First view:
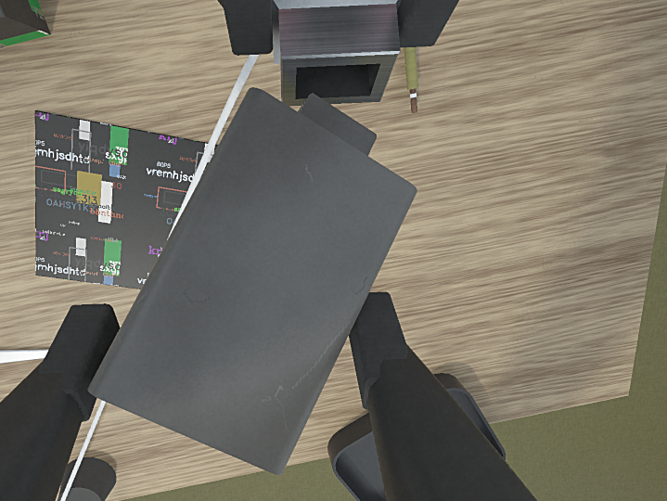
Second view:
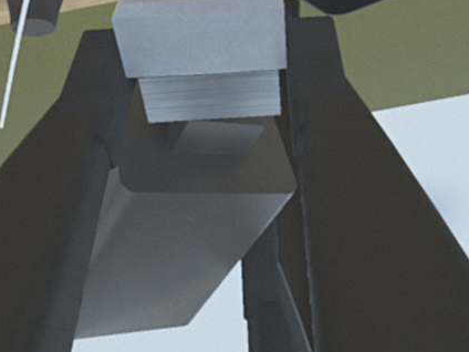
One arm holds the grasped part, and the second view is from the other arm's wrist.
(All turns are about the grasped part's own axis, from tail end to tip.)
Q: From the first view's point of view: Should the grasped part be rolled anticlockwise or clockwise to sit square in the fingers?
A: anticlockwise
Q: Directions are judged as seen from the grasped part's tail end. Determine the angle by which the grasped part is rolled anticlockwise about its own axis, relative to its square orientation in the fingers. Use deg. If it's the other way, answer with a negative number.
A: -16
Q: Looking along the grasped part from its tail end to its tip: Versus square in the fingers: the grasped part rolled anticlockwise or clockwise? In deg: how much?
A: 16° clockwise
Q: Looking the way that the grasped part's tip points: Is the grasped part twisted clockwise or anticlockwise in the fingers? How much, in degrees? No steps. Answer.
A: 16° clockwise
